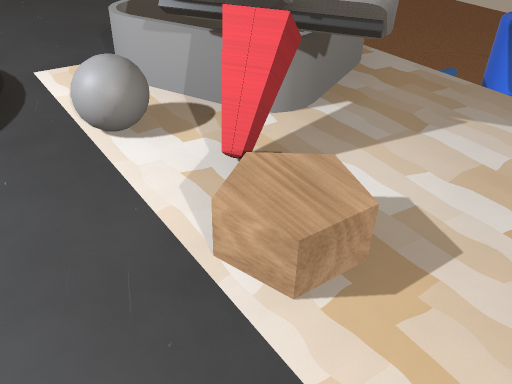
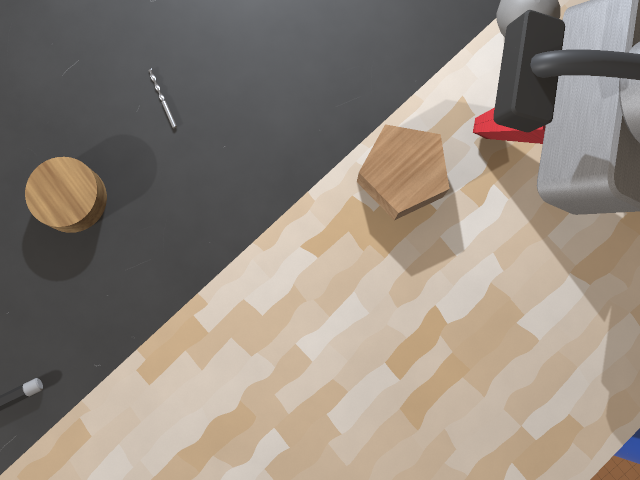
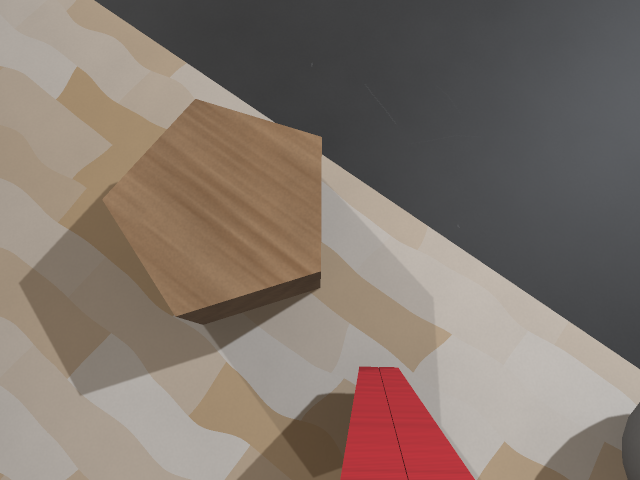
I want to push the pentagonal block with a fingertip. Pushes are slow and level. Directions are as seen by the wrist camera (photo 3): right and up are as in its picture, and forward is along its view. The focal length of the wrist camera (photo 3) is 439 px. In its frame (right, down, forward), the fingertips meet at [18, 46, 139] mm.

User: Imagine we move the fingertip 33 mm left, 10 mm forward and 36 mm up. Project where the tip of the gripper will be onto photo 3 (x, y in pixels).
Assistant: [275, 269]

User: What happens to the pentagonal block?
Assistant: It slides along with almost no turn.
